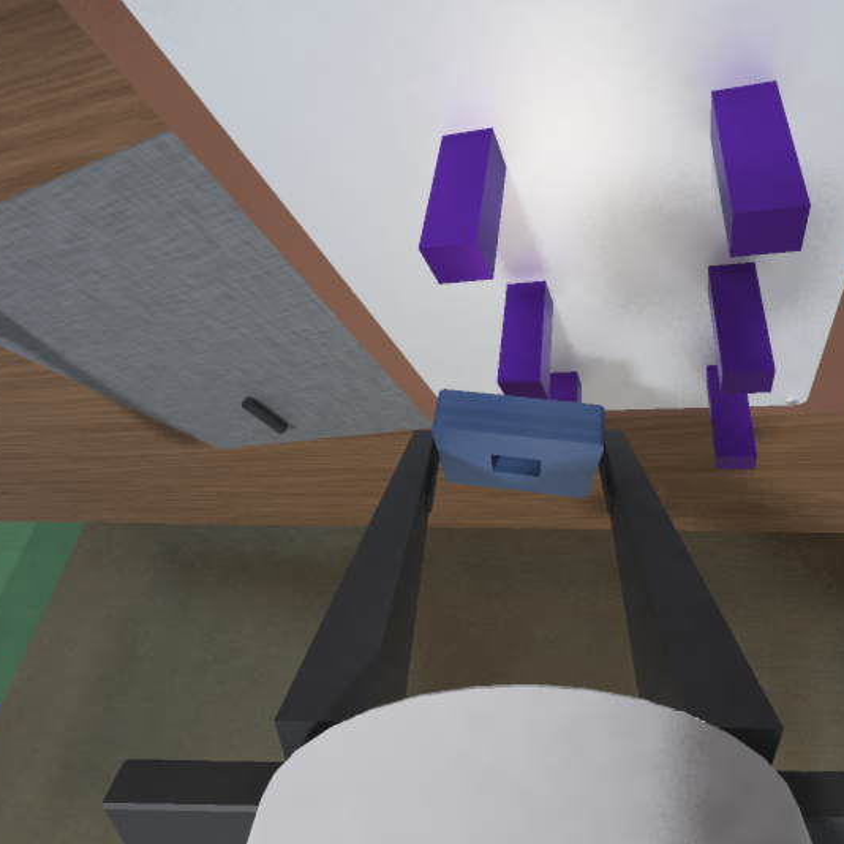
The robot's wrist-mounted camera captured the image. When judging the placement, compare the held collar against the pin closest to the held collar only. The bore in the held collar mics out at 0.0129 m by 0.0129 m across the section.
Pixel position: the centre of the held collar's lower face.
(519, 429)
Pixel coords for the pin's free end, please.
(523, 391)
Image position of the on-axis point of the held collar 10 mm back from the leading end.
(516, 464)
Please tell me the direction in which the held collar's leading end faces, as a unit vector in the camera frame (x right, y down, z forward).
[0.12, -0.82, 0.56]
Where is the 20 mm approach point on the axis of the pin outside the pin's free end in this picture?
(518, 459)
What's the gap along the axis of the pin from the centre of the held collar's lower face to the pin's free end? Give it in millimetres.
11.8 mm
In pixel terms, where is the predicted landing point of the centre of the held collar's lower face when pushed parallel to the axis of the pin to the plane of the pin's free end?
(522, 390)
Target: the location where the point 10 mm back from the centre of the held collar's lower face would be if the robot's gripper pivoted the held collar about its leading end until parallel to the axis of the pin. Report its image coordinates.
(517, 465)
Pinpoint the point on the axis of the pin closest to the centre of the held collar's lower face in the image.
(520, 430)
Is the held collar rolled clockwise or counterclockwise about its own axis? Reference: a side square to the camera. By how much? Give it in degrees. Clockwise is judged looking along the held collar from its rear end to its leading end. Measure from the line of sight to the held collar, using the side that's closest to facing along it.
counterclockwise, 2°
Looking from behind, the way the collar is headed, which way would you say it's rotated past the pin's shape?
Clockwise.
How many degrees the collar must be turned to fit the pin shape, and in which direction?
14° counterclockwise
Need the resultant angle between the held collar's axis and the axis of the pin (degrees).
2°
